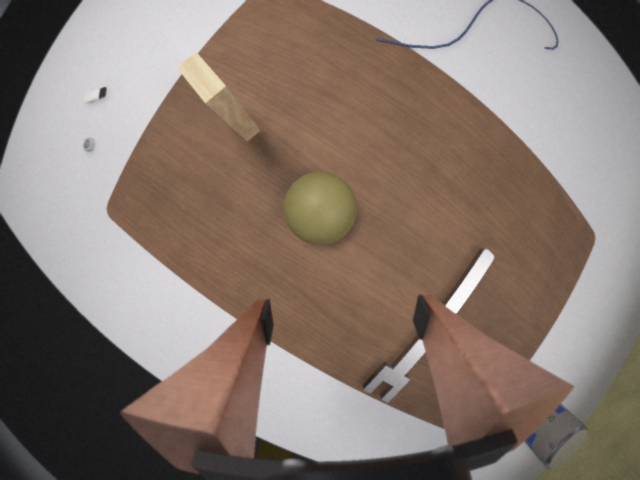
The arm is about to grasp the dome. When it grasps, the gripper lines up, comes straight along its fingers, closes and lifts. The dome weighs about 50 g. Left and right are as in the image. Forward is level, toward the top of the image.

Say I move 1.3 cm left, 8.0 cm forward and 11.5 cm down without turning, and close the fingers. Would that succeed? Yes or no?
No

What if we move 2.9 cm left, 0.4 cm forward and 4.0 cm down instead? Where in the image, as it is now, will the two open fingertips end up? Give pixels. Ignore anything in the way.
(236, 282) and (347, 281)

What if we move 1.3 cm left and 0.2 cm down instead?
(246, 309) and (388, 307)

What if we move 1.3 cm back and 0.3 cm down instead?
(274, 334) and (410, 329)

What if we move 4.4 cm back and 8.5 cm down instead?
(292, 326) and (377, 324)

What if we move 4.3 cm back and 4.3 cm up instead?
(262, 445) and (431, 436)

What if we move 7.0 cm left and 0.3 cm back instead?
(148, 309) and (268, 316)

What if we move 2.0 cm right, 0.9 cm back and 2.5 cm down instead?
(315, 312) and (431, 306)

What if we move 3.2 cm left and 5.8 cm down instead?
(241, 281) and (341, 280)
